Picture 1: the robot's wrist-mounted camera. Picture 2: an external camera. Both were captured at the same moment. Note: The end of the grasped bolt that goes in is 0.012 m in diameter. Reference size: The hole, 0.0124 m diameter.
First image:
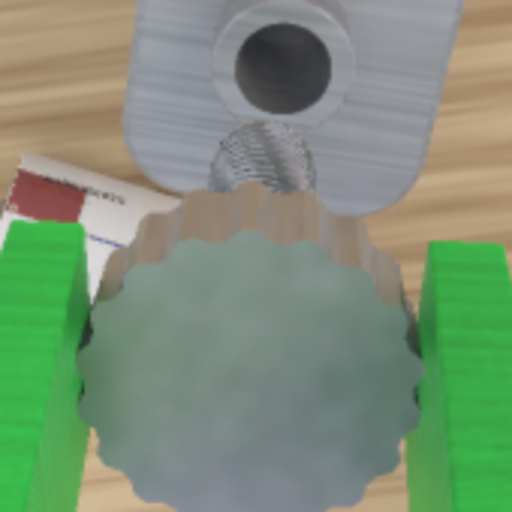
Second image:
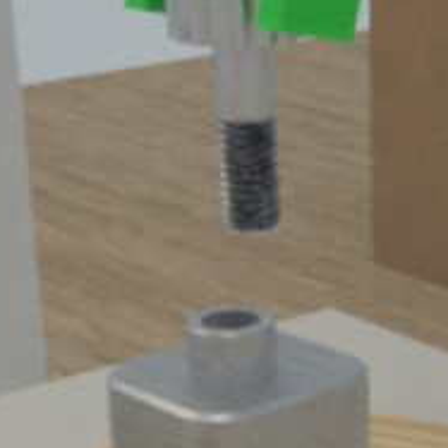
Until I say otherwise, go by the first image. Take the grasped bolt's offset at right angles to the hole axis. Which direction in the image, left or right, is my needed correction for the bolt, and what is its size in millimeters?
Right, 3 mm
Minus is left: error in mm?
-3 mm
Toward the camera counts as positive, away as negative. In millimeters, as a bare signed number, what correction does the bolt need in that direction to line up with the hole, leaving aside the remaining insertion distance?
5
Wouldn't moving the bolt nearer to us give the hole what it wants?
Yes
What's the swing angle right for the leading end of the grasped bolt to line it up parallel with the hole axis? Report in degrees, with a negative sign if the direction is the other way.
-1
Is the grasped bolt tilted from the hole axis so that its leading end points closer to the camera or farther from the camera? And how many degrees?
3° farther
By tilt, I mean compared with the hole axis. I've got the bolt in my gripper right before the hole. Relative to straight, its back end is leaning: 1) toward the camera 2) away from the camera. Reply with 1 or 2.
1
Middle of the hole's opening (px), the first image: (283, 69)
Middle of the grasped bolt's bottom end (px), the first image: (262, 166)
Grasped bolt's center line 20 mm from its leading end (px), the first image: (258, 239)
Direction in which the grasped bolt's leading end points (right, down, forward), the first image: [0.04, -0.40, 0.91]
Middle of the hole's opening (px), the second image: (230, 319)
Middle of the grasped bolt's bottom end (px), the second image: (252, 227)
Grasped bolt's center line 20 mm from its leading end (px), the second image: (247, 129)
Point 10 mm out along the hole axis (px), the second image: (228, 272)
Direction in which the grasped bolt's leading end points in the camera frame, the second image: [0.04, 0.89, 0.45]
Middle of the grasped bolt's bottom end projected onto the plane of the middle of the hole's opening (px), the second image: (256, 315)
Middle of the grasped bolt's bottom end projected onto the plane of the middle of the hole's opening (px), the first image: (262, 105)
